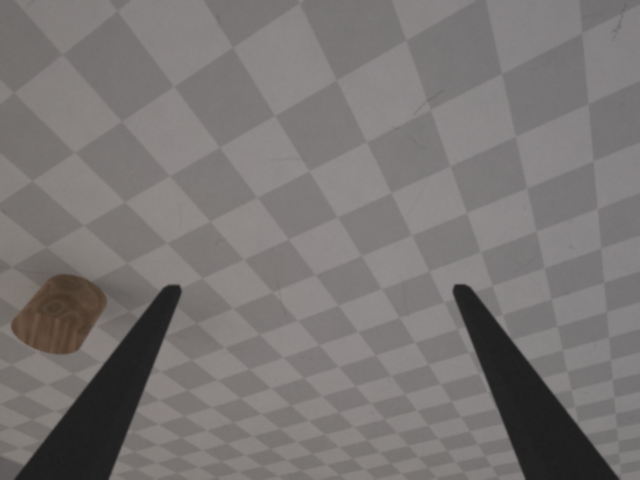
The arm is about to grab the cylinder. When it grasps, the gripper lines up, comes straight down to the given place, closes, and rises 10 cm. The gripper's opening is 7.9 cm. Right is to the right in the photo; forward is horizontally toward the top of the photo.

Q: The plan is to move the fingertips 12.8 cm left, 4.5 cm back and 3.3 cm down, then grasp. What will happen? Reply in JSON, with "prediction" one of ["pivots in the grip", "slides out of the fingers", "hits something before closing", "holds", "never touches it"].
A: {"prediction": "holds"}

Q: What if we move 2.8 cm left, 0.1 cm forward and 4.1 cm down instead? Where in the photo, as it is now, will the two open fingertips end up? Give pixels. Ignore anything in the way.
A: [138, 210] and [346, 211]

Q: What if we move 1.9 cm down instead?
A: [198, 248] and [435, 248]

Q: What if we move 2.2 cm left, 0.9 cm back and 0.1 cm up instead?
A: [114, 310] and [375, 310]
